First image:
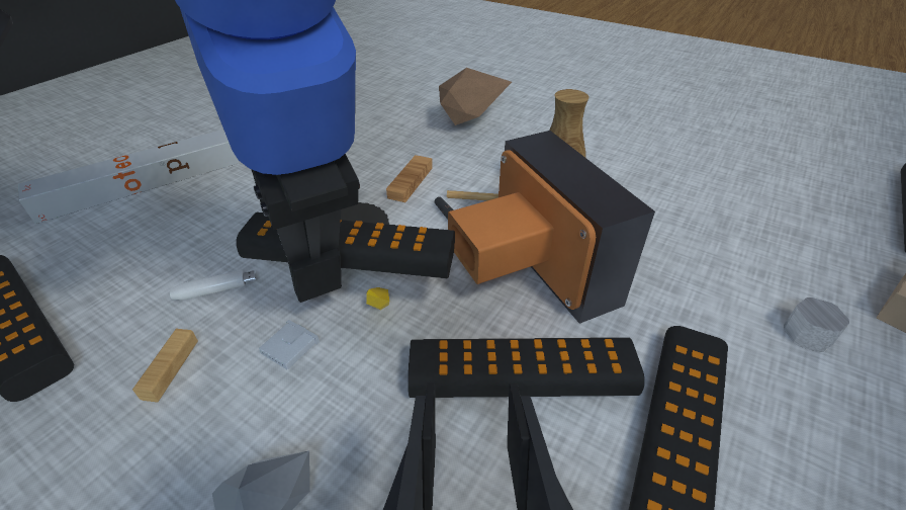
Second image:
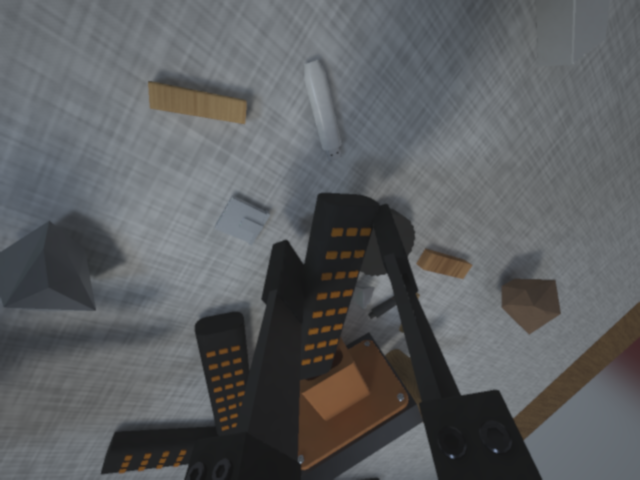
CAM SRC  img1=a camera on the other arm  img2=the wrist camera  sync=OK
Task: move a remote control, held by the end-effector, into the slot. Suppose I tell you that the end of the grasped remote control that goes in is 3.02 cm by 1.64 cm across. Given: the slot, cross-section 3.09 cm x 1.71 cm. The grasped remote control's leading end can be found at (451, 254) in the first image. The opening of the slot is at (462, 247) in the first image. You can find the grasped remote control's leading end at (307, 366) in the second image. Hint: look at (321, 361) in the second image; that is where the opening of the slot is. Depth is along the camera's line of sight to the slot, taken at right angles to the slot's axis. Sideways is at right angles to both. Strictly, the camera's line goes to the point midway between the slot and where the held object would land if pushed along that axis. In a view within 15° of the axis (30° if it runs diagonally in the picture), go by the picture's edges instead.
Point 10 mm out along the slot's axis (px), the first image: (446, 252)
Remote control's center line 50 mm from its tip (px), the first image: (360, 245)
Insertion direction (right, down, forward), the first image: [0.91, -0.28, 0.31]
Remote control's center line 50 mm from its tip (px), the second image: (322, 306)
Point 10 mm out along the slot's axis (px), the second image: (316, 354)
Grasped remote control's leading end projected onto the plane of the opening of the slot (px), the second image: (313, 374)
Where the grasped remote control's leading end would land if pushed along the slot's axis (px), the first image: (468, 248)

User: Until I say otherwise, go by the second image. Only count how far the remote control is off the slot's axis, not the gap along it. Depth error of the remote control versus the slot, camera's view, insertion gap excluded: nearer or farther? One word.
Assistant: nearer

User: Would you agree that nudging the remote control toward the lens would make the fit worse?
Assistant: Yes

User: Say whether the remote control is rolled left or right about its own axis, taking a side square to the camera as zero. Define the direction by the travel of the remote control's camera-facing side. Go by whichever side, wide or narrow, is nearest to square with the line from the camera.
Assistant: Right

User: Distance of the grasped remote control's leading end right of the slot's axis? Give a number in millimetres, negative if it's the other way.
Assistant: -8.8

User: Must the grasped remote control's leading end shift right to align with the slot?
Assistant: Yes

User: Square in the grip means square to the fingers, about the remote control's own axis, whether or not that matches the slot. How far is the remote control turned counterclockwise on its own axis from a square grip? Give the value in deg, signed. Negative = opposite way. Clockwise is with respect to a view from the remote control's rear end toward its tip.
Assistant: 29
